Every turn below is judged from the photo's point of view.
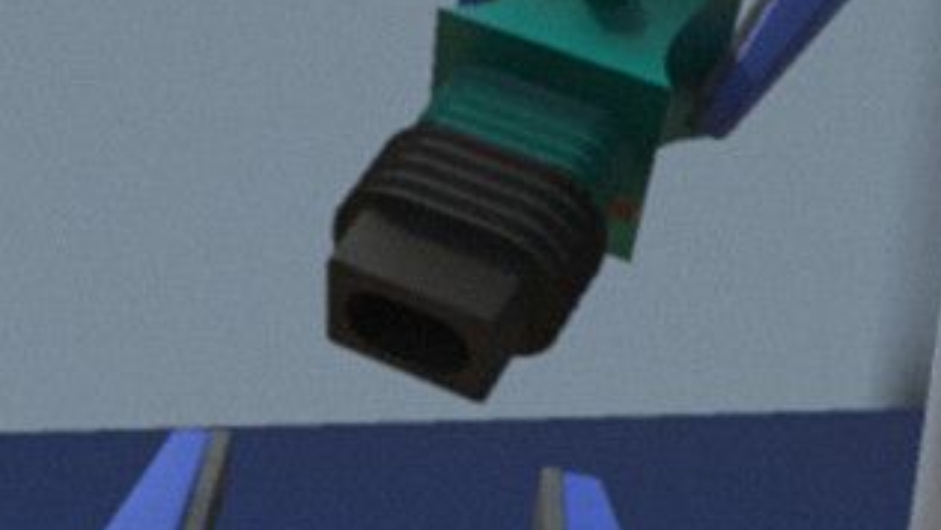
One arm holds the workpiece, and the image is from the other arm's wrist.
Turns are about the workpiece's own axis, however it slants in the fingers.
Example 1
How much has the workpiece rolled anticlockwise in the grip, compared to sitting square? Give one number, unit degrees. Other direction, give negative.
8

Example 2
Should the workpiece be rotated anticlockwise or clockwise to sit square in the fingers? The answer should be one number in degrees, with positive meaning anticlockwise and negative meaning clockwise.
-8

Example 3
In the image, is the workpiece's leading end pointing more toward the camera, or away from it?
Toward
